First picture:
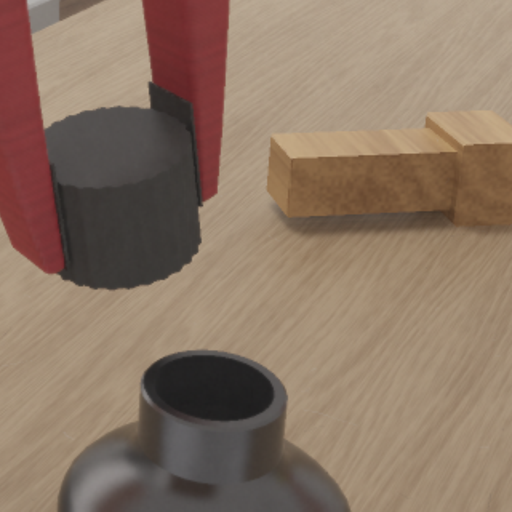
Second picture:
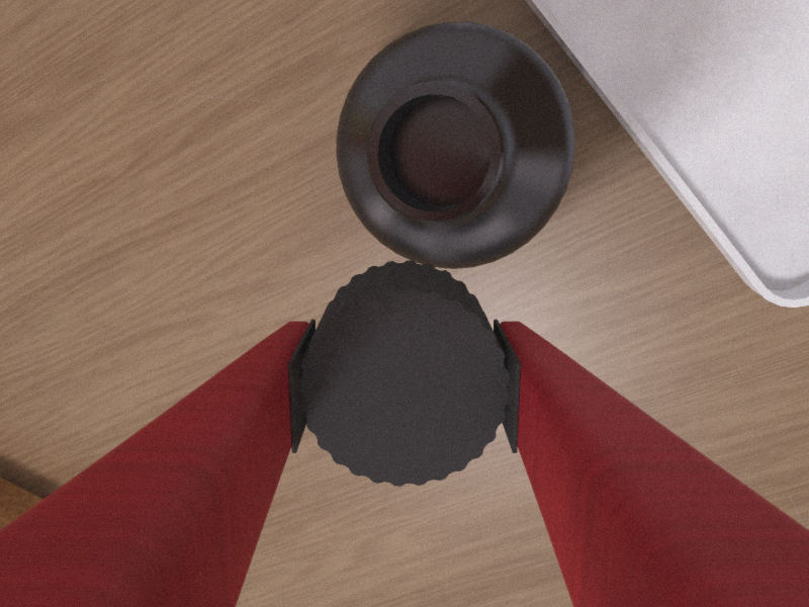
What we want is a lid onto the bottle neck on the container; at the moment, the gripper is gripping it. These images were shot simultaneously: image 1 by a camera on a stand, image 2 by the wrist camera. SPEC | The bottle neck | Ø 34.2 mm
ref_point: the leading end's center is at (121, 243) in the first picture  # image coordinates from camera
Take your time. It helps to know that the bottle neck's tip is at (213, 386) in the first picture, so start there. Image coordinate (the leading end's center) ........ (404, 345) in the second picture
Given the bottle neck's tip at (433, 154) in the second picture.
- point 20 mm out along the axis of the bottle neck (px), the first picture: (219, 310)
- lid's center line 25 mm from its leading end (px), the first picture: (110, 159)
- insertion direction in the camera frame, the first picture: [-0.02, 0.95, 0.30]
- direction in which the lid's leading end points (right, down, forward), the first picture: [0.15, 0.90, 0.40]
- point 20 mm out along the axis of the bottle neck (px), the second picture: (419, 157)
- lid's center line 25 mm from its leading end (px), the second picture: (404, 383)
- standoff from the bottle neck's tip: 17.0 mm
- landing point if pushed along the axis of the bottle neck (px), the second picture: (417, 325)
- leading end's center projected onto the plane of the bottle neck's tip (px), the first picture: (118, 301)

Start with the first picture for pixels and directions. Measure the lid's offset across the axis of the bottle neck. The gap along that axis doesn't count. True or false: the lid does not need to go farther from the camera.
True

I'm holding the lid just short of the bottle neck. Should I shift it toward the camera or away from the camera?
I should shift it toward the camera.

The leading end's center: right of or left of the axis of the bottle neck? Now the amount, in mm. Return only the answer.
left, 24.5 mm

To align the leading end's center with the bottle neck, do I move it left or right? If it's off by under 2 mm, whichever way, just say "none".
right

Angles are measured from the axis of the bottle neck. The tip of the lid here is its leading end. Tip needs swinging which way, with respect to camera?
Toward the camera.

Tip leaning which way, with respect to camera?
Away from the camera.

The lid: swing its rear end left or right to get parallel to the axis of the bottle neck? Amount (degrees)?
right, 8 degrees

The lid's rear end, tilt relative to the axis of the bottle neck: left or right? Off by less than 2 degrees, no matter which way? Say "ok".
left
